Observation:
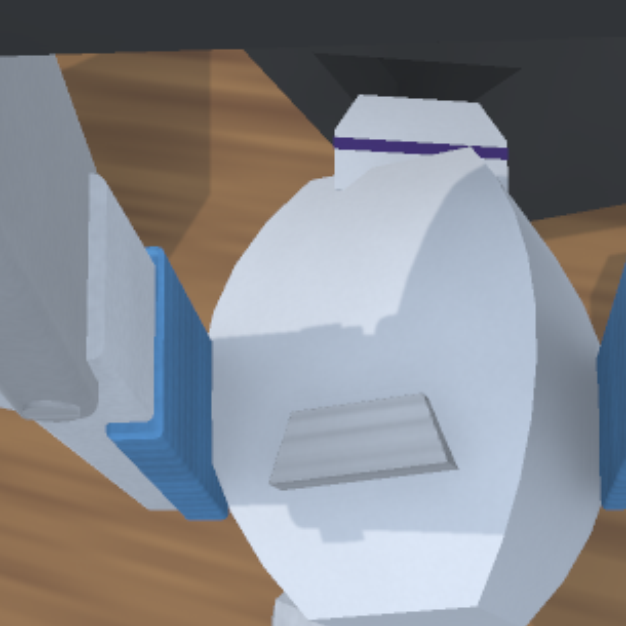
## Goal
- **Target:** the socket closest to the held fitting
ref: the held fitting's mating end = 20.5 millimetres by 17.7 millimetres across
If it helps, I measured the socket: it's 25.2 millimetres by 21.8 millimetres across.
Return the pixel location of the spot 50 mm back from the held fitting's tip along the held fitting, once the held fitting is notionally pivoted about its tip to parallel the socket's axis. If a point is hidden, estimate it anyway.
(417, 513)

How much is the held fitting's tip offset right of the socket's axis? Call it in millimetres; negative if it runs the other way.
0.4

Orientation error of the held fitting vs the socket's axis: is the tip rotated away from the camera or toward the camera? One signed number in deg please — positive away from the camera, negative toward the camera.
0

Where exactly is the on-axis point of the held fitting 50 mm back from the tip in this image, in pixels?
(417, 513)

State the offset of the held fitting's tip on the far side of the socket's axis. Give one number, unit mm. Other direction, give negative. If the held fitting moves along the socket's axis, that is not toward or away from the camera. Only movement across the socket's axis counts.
-1.8

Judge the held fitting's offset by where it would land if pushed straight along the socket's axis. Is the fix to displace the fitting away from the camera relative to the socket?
Yes

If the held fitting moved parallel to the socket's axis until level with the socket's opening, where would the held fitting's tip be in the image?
(414, 85)

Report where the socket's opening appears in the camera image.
(410, 93)

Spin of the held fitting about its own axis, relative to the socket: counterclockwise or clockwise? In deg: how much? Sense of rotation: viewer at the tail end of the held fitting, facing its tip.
0 deg

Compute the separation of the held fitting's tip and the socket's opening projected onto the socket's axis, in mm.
4.2 mm

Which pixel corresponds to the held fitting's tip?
(414, 117)

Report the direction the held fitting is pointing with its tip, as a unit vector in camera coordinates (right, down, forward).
[-0.01, -0.98, 0.19]

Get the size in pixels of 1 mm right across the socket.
8.0
